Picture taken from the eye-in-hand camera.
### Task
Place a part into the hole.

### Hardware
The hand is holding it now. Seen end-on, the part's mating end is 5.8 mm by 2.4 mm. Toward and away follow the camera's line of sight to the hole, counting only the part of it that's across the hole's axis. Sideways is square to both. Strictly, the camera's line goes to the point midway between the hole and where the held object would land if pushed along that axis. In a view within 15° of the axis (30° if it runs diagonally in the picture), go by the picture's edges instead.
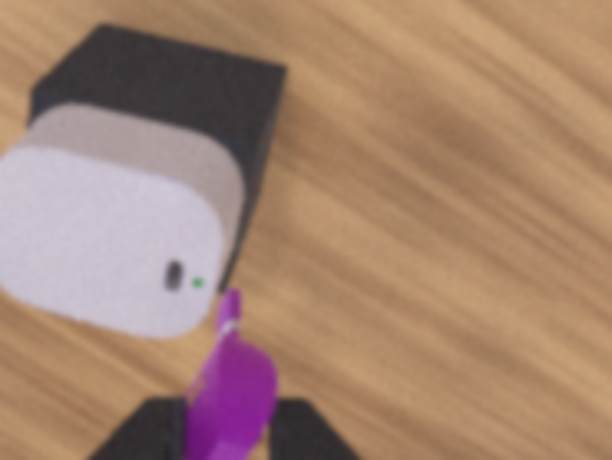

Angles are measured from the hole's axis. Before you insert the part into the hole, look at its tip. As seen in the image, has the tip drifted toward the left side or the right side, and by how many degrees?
The left side, 8 degrees

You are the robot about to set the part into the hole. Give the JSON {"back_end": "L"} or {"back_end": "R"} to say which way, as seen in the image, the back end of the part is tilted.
{"back_end": "R"}

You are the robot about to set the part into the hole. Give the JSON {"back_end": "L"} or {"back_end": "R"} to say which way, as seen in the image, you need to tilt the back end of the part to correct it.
{"back_end": "L"}

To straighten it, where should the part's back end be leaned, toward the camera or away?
It should be leaned away from the camera.

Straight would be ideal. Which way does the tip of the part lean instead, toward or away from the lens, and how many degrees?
Away from the lens, 3°

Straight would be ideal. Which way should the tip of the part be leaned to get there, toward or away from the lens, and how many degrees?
Toward the lens, 3°

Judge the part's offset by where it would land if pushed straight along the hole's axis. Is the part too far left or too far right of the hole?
right

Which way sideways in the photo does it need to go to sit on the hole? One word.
left

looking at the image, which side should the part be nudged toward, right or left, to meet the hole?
left

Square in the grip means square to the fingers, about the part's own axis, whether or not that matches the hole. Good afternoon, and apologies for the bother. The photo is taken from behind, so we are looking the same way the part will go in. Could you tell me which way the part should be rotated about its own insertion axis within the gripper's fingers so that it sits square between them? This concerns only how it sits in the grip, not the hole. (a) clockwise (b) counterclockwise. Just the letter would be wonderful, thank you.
b

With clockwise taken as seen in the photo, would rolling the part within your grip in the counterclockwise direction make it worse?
No
